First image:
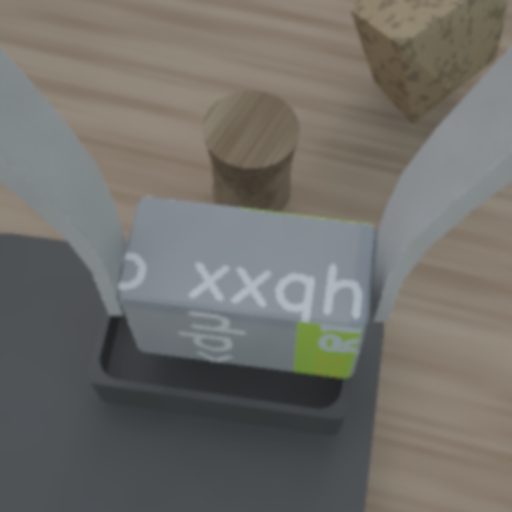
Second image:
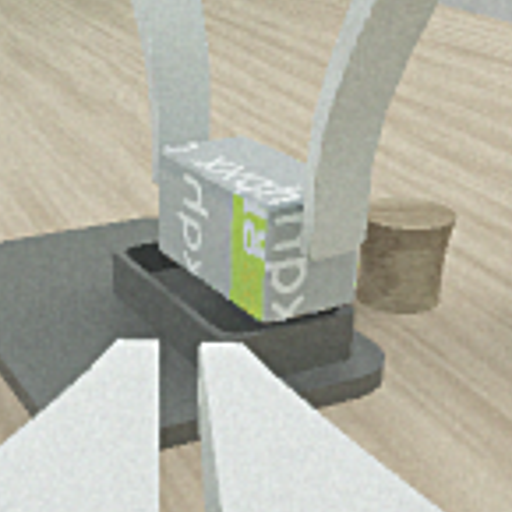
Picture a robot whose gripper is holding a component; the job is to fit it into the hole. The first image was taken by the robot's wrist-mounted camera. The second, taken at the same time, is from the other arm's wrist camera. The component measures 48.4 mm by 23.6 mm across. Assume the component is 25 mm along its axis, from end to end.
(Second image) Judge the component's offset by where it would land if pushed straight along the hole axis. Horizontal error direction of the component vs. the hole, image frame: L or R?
R
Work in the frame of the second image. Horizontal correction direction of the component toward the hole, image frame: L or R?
L
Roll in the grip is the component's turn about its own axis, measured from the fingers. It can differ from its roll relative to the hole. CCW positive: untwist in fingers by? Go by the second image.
+7°
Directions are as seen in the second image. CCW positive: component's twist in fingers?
-7°
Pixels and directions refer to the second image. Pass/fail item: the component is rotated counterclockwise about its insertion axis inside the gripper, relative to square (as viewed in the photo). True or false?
False
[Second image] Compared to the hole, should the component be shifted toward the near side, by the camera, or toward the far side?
Toward the far side, 2.3 mm.
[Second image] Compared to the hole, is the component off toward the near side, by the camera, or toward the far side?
Toward the near side, 2.3 mm.
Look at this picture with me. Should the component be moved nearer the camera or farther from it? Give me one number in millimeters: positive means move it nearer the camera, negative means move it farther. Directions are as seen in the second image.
-2.3 mm
